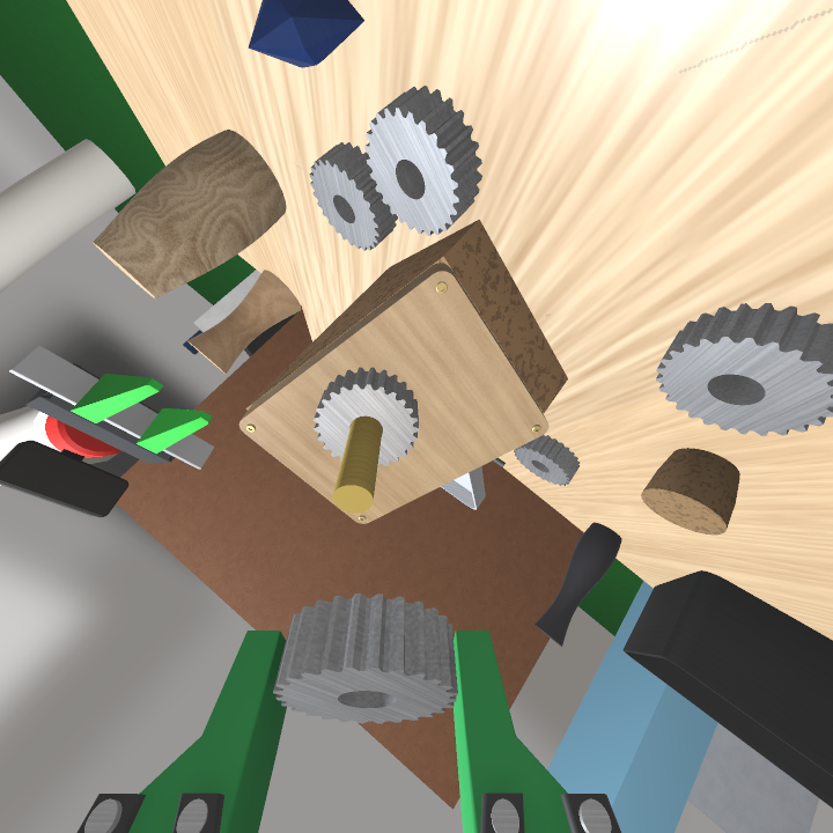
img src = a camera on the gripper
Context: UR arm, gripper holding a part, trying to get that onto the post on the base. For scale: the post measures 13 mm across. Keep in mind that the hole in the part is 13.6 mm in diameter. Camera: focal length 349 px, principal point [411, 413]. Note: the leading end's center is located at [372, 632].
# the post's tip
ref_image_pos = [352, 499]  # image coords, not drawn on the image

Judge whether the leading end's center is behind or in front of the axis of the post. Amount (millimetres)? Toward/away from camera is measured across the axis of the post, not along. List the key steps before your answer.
Leading end at [372, 632], post at [352, 499]
Gap along the axis ≈ 32.9 mm
Pushed straight on, it lands at [382, 528]
Its miss has a component of 25.9 px away from the viewer
Scale that way ≈ 1.99 px/mm
Offset = 25.9 / 1.99 = 13.0 mm
Answer: 13.0 mm behind
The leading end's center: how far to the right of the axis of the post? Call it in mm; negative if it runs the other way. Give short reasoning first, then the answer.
Leading end at [372, 632], post at [352, 499]
Gap along the axis ≈ 32.9 mm
Pushed straight on, it lands at [382, 528]
Its miss has a component of 33.0 px to the right
Scale that way ≈ 3.03 px/mm
Offset = 33.0 / 3.03 = 10.9 mm
Answer: 10.9
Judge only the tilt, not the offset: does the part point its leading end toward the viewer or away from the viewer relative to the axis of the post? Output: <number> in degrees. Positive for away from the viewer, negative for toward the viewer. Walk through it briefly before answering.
Leading end at [372, 632]
10 mm back along its center line: [368, 677]
If it were straight, that would be at [368, 676]
The difference has a component of 0.9 px away from the viewer
At about 1.68 px/mm, that's 0.9 / 1.68 = 0.5 mm
Its back end leans asin(0.5 / 10) = 3° that way, so its leading end points toward the viewer
Answer: -3
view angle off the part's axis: 69°
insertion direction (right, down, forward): [0.01, -0.56, 0.83]
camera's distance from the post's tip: 11.7 cm
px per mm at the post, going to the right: 3.1
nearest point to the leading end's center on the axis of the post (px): [332, 603]
